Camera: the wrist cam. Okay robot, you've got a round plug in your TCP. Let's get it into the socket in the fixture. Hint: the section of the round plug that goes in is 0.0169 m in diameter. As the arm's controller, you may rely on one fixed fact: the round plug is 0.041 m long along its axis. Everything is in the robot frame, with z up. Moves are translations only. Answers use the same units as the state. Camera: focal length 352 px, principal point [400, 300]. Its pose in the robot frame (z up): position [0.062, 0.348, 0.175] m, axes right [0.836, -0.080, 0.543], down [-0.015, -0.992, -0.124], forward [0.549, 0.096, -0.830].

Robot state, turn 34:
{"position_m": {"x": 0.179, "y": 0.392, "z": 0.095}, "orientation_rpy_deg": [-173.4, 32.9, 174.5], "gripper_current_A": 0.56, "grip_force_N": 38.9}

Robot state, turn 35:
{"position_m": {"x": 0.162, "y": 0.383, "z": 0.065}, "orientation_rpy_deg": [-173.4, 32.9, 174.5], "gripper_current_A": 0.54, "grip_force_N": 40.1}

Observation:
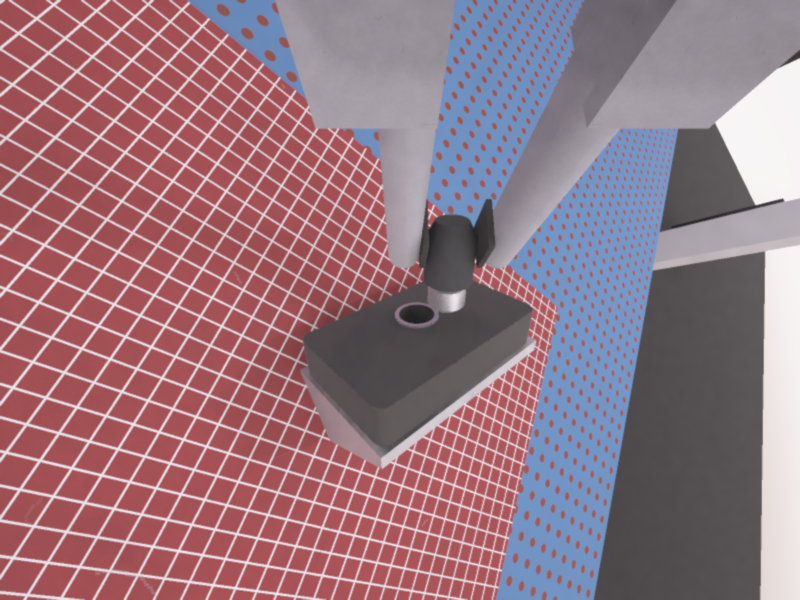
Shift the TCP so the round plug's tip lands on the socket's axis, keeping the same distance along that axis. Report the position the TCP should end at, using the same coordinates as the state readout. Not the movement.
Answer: {"x": 0.155, "y": 0.388, "z": 0.053}
